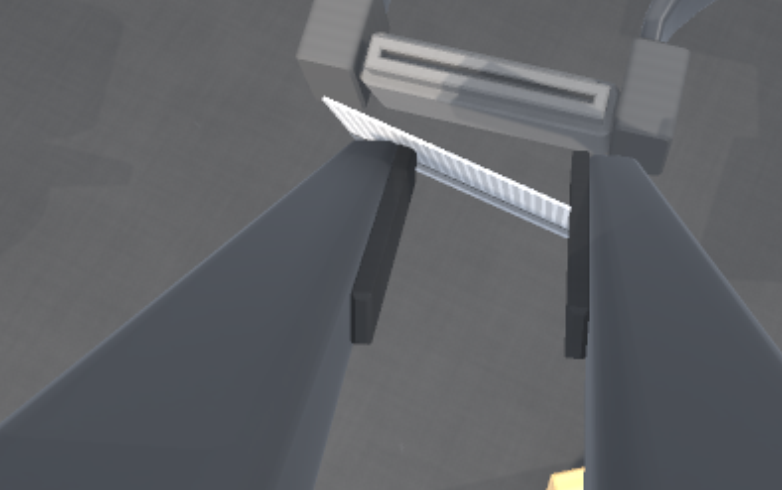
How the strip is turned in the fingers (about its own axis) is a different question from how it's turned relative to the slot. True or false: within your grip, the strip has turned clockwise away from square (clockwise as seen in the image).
True
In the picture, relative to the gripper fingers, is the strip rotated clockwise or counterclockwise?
It's rotated clockwise.
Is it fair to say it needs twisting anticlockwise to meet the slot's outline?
Yes
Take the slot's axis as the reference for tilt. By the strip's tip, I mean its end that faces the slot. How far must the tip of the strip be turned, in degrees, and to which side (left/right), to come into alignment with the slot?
2 degrees, right
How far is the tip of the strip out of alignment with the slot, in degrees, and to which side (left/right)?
2 degrees, left
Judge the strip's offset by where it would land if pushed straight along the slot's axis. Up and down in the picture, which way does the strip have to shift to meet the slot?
Up
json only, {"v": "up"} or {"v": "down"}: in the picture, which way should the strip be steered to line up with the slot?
{"v": "up"}
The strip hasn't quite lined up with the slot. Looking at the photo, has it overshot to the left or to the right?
It has overshot to the left.
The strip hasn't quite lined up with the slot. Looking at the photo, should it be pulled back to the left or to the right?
It should be pulled back to the right.
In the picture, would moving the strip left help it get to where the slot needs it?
No
